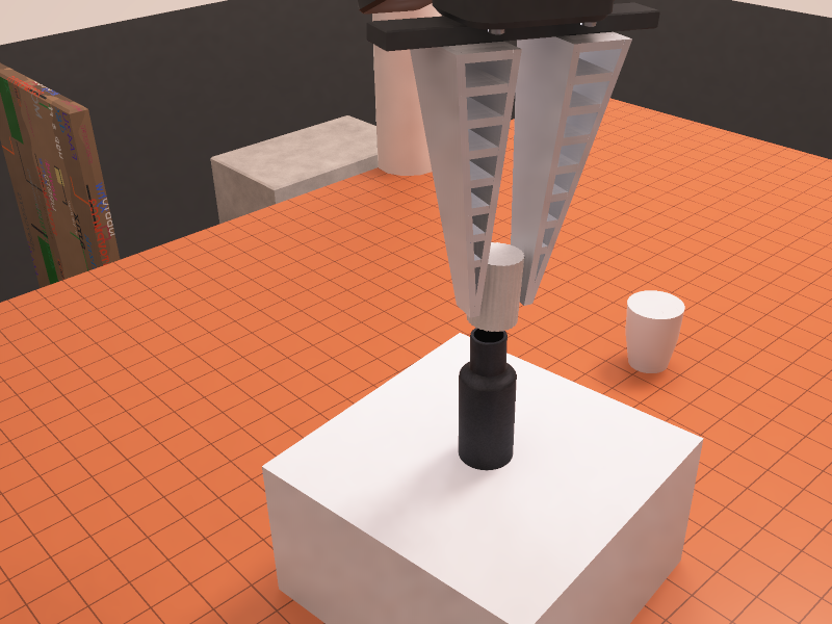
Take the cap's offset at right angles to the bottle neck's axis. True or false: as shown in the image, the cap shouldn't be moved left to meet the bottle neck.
False

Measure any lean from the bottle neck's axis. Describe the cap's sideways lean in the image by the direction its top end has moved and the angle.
Right, 3°
